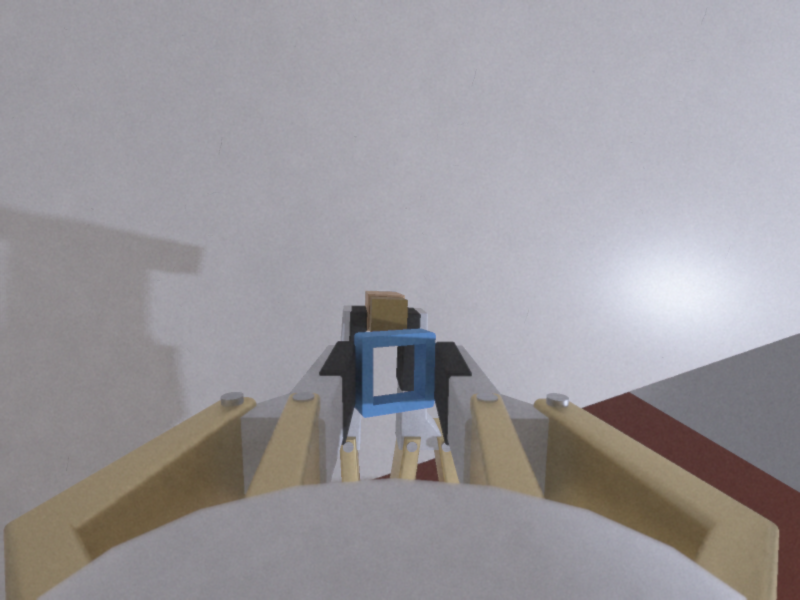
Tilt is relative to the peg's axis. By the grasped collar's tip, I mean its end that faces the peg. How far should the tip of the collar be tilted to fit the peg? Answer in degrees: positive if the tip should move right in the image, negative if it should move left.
+18°

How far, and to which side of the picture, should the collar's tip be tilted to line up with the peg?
18° to the right

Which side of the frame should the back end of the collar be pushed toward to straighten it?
Left

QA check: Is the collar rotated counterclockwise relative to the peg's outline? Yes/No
Yes

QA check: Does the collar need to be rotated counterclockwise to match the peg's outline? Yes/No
No

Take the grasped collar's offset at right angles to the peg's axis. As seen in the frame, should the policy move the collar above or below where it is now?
Above

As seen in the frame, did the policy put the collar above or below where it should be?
Below
